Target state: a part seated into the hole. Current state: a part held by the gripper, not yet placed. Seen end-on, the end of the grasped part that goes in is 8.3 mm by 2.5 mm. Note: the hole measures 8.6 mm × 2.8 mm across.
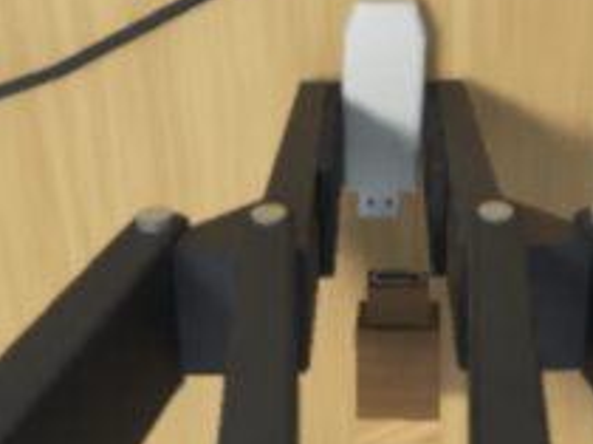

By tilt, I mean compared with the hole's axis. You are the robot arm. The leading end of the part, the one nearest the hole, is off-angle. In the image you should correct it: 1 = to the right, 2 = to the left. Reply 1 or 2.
1

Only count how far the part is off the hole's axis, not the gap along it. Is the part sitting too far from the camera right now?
Yes

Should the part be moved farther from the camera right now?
No

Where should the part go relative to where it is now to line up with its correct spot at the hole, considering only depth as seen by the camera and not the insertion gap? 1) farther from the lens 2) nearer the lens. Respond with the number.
2

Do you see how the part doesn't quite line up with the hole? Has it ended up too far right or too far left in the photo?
It's ended up too far left.

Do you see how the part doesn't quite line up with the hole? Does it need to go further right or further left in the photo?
It needs to go further right.

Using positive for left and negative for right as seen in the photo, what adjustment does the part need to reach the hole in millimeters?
-3.5 mm
